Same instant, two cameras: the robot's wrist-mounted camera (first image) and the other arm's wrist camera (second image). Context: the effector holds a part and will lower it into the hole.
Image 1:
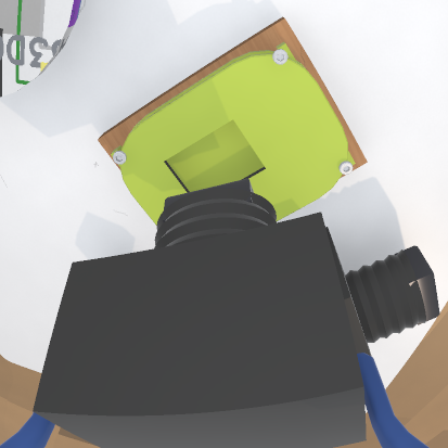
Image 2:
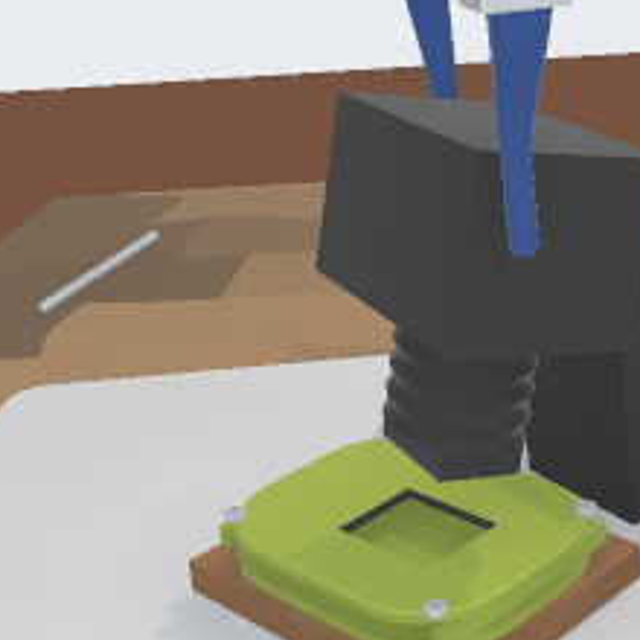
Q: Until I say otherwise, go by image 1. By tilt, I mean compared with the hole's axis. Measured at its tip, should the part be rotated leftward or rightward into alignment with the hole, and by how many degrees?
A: Rightward, 4°
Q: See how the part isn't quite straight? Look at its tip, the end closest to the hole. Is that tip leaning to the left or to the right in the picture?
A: Left
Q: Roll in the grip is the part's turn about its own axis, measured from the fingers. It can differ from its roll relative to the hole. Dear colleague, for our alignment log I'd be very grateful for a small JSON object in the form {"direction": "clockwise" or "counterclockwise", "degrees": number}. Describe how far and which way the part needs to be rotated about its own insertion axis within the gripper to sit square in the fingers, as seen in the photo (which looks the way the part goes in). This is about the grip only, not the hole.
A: {"direction": "clockwise", "degrees": 18}
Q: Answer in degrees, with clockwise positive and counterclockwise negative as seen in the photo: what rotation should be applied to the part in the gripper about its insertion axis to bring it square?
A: +18°
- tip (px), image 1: [215, 208]
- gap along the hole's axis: 13.6 mm
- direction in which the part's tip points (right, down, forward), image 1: [0.00, -0.54, 0.84]
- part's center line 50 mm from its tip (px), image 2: [484, 212]
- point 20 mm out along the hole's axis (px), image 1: [210, 195]
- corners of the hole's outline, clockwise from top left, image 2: [337, 528], [408, 488], [498, 524], [427, 569]
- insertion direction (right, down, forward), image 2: [0.07, 0.96, 0.26]
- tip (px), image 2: [449, 455]
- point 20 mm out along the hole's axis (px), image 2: [407, 436]
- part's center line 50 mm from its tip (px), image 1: [216, 366]
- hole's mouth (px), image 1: [214, 165]
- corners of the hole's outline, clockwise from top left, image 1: [163, 161], [233, 119], [266, 168], [197, 206]
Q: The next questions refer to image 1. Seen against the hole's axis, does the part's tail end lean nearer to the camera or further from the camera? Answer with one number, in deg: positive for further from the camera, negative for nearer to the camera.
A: +14
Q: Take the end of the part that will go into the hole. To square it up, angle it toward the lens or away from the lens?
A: Away from the lens
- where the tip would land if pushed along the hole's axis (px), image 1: [218, 187]
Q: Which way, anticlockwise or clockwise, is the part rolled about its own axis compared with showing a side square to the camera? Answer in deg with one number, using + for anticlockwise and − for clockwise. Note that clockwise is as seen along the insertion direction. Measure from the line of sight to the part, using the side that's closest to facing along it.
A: +17
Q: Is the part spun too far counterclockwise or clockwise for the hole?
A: Clockwise
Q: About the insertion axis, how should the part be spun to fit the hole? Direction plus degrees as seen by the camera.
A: CCW 16°
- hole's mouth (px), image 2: [417, 526]
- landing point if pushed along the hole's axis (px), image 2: [455, 515]
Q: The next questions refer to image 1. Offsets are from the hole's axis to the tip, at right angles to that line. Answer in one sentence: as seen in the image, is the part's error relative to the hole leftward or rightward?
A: Its error is rightward.
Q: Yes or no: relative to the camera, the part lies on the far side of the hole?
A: Yes
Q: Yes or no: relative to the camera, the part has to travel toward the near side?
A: Yes
